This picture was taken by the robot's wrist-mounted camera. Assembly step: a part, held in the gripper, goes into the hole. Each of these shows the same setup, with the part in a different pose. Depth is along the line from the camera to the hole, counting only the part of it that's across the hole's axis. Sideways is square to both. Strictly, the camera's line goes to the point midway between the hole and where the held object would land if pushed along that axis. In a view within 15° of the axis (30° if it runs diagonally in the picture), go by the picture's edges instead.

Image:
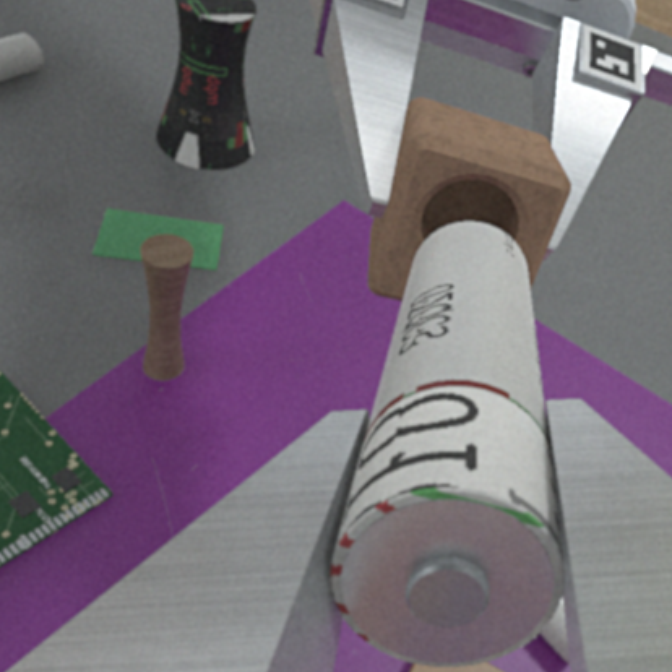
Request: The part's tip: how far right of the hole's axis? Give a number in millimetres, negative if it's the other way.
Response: -1.7
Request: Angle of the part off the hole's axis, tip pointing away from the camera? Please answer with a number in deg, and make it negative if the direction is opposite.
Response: 8
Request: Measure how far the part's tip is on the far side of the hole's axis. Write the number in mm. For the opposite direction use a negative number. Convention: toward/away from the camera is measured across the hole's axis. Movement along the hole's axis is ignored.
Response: -4.7
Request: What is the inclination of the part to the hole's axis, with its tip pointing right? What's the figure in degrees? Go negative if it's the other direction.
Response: 5
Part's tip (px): (470, 276)
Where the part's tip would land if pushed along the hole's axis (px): (457, 208)

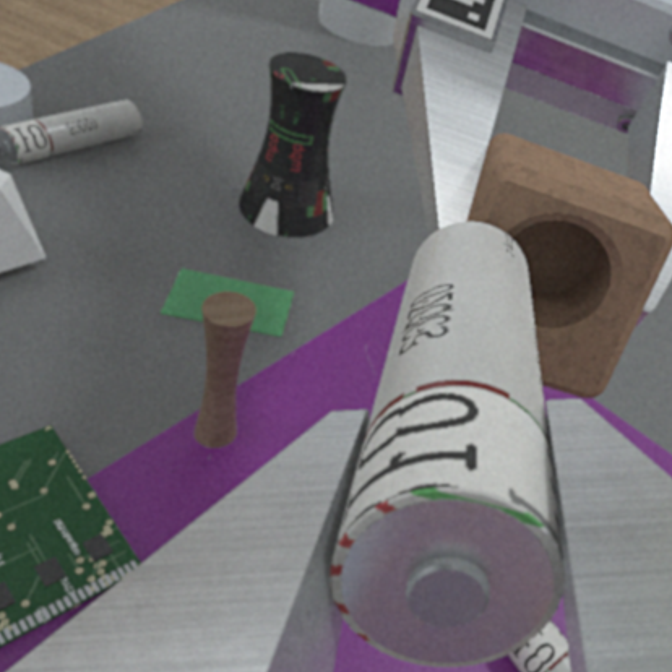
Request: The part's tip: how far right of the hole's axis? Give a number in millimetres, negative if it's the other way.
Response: -13.4
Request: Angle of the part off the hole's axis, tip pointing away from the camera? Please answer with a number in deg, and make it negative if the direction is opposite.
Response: 0
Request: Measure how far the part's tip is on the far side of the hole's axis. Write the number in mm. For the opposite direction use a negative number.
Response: -2.3
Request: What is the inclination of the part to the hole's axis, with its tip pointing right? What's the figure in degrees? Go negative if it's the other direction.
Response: 0
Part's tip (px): (470, 276)
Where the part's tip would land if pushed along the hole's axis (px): (470, 272)

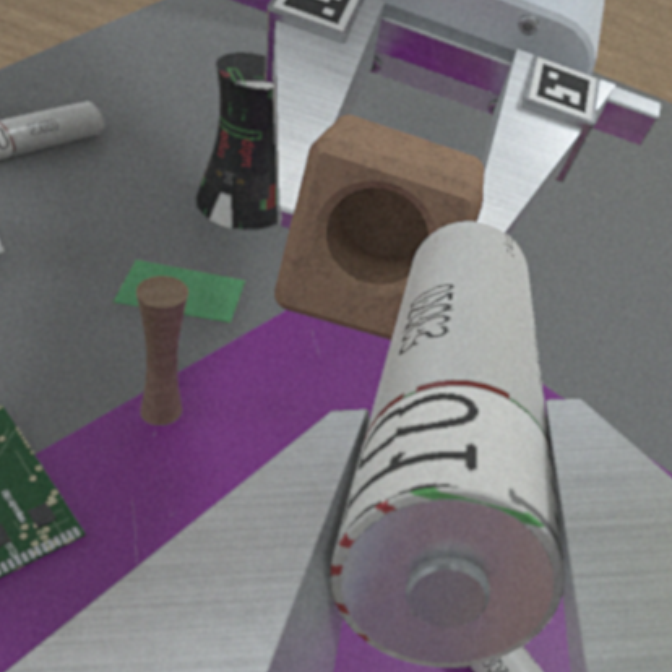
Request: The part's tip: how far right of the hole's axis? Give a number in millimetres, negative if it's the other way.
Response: 16.7
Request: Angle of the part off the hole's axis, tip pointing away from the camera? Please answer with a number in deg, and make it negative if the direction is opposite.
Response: 0
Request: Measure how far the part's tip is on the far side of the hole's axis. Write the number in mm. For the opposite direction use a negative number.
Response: -6.1
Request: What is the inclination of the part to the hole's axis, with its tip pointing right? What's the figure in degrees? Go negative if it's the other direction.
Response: 0
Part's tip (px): (470, 276)
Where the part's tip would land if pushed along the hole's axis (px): (473, 233)

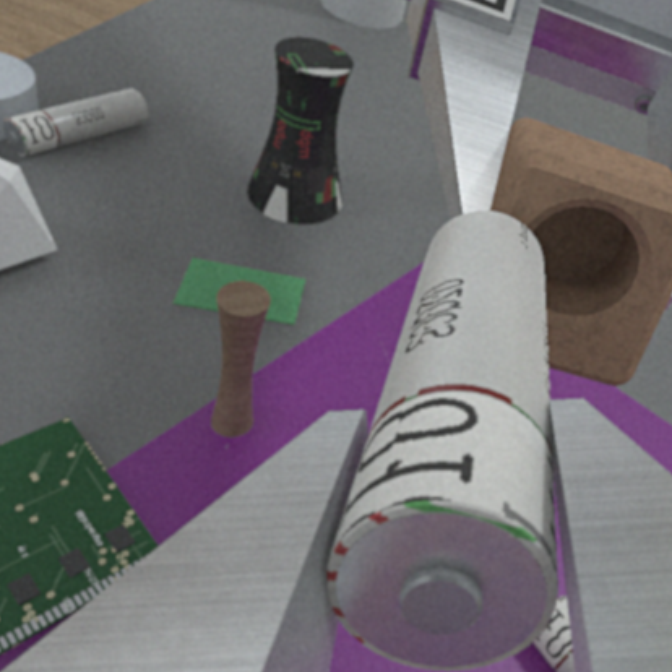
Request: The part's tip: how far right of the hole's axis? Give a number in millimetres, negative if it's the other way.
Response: -15.0
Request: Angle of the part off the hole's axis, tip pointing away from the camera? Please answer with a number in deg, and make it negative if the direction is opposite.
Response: -1
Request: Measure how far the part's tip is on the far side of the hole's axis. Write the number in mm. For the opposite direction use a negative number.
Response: -2.8
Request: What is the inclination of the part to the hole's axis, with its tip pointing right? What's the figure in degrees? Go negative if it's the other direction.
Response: 3
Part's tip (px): (485, 265)
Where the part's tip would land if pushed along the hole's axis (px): (485, 263)

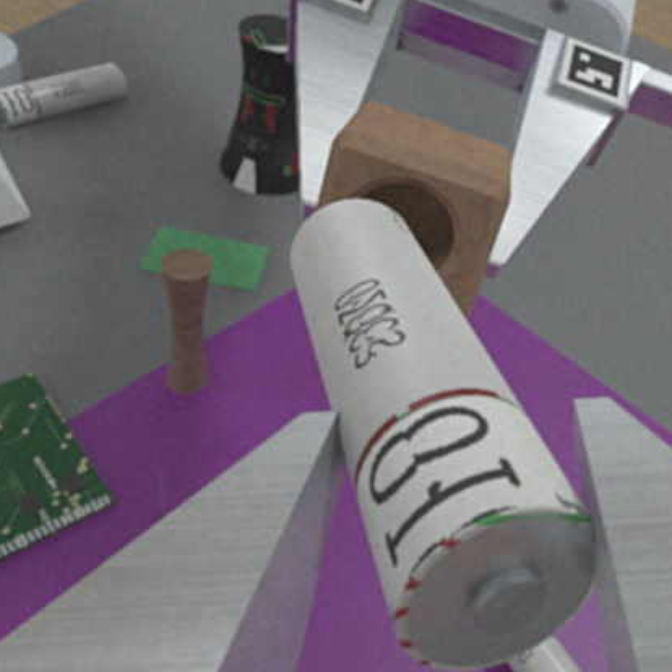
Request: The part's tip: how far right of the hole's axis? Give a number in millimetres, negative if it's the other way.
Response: -5.8
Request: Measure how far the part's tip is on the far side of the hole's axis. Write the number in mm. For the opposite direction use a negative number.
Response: -3.2
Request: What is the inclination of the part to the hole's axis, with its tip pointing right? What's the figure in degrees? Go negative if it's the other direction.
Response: -21
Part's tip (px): (353, 255)
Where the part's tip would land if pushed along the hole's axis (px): (376, 208)
